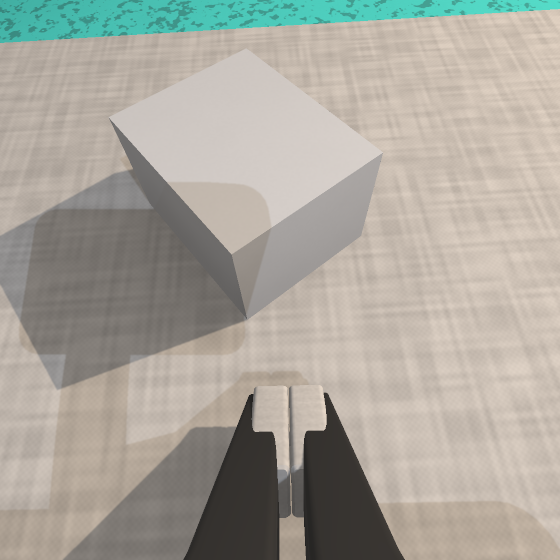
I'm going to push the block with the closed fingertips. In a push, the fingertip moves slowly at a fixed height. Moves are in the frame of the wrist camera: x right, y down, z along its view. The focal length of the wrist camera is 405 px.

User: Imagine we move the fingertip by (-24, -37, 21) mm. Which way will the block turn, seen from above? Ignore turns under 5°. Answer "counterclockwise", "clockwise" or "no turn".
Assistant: clockwise

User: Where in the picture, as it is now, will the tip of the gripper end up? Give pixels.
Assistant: (198, 245)

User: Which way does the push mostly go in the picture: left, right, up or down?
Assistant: up
